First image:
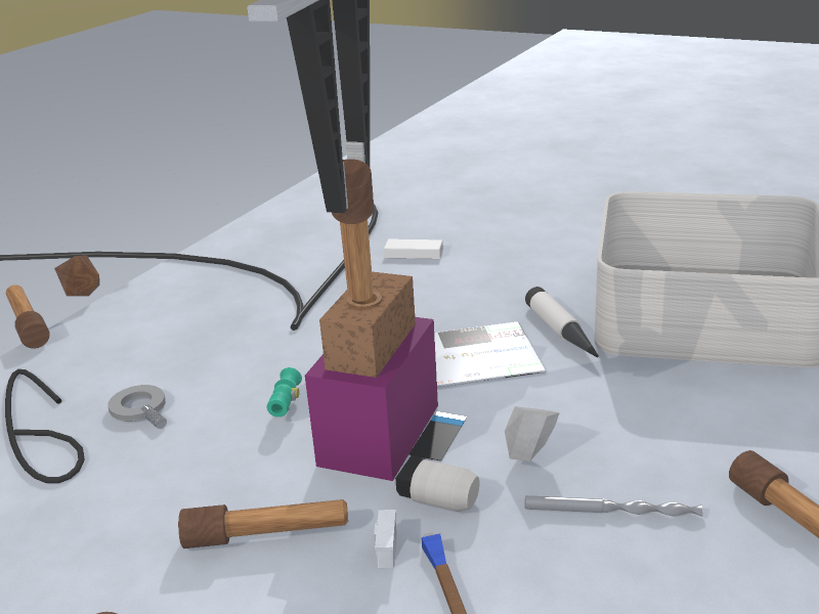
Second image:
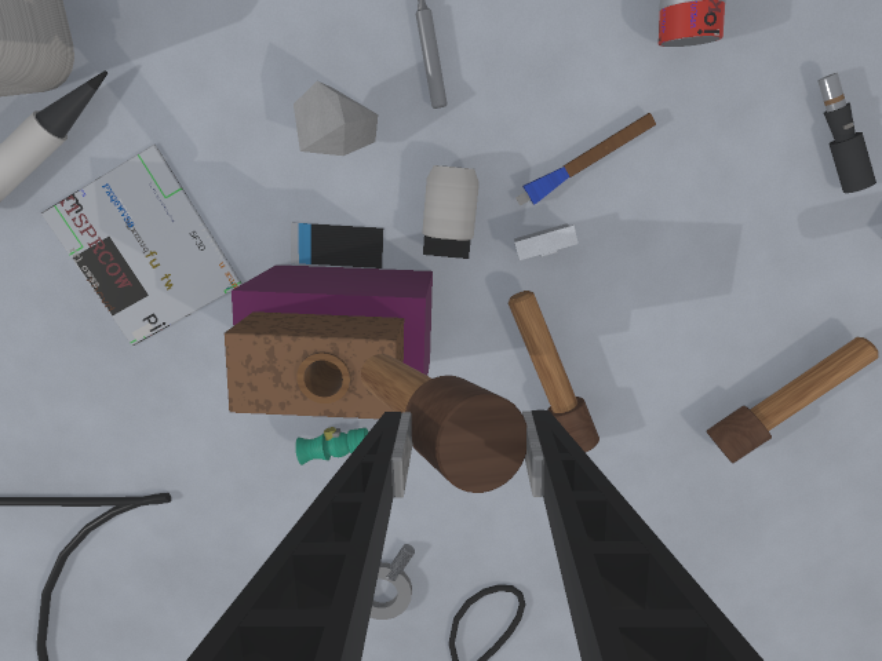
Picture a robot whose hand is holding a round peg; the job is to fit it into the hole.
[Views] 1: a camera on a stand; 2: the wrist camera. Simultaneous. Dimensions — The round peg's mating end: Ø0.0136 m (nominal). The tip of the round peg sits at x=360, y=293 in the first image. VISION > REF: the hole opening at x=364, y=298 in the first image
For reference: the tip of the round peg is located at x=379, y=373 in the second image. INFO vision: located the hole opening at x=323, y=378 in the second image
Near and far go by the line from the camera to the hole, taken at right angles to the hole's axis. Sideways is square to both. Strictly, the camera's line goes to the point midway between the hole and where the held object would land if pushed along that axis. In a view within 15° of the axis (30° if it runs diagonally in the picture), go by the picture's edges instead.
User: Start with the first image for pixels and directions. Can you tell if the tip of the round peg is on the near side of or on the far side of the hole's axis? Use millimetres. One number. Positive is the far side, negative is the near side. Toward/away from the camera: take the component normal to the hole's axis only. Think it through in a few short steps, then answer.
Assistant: The first image: tip at x=360, y=293, hole at x=364, y=298
The second image: tip at x=379, y=373, hole at x=323, y=378
Let g be the gap along the axis, d the offset away from the first image's camera, and s the offset to the right in the first image
s ≈ -1.8 mm
In the first image it looks 2.6 mm out along the axis: 0.89 g + 0.46 d = 2.6
In the second image it looks 14.8 mm across the axis (right is positive): -0.56 d - 0.83 s = 14.8
Solving: g = 15.2 mm, d = -23.8 mm
Final answer: -23.8
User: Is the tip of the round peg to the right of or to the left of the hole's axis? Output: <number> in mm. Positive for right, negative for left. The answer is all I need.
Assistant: -1.8
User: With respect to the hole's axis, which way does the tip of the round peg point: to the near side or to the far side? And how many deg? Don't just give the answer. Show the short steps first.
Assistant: If it were straight, the round peg would be seen about 63° from end-on
It's seen about 40° from end-on
Its rear end leans 63 - 40 = 23° to the near side, so its tip points to the far side
Final answer: 23 deg to the far side
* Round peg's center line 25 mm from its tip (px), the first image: x=357, y=262
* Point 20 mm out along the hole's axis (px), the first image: x=361, y=266
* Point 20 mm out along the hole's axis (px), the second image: x=310, y=399
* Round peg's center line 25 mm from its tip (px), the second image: x=400, y=387
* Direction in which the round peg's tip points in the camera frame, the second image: [-0.34, -0.10, 0.94]
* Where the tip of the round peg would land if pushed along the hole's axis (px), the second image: x=384, y=358
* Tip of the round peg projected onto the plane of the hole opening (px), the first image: x=363, y=318
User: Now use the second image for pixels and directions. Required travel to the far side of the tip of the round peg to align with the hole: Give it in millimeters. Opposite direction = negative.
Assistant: 17.5
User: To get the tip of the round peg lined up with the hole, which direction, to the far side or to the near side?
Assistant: Far side
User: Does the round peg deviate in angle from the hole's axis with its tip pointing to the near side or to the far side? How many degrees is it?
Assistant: 19 deg to the far side
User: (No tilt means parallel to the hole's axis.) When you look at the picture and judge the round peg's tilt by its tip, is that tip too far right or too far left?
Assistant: The tip is too far left.
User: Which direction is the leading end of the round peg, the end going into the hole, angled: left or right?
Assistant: left
